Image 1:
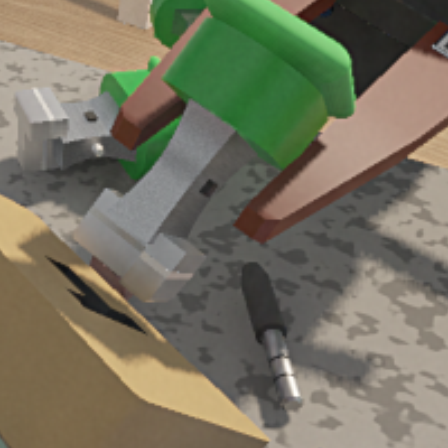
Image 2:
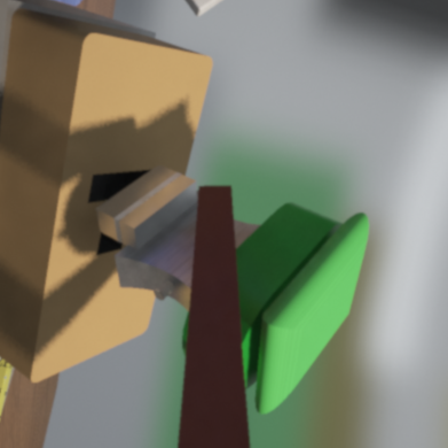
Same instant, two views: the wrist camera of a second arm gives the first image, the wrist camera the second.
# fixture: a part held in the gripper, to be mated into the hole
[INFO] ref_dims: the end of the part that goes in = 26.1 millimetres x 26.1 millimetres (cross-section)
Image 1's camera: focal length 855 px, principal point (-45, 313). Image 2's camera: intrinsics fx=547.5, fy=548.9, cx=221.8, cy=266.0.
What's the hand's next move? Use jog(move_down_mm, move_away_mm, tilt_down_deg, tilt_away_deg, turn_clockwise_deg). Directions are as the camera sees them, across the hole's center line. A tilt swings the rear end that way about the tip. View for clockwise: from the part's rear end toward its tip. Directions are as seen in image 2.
jog(0.0, 3.0, 1, 0, 25)
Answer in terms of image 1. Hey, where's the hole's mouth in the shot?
(86, 290)
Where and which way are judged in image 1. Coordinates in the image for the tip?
(116, 269)
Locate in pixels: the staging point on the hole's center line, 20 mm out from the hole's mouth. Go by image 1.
(137, 224)
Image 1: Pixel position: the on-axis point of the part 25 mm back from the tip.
(182, 185)
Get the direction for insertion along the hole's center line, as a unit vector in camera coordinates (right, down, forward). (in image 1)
[-0.56, 0.78, 0.28]
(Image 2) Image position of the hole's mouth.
(117, 213)
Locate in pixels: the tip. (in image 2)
(131, 220)
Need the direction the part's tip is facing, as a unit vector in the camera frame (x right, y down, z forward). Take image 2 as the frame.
[-0.81, -0.41, 0.41]
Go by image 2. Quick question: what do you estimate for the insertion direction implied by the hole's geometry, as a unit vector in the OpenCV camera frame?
[-0.80, -0.42, 0.42]
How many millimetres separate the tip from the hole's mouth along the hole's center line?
8.4 mm
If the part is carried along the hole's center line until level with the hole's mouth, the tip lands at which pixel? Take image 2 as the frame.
(111, 210)
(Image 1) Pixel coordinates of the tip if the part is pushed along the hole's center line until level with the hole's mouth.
(95, 296)
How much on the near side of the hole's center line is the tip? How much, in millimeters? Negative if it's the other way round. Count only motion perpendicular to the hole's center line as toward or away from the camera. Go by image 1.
-1.3
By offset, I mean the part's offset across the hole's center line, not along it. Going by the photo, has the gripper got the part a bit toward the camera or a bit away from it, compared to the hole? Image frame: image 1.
A bit away from the camera, 1.3 mm.
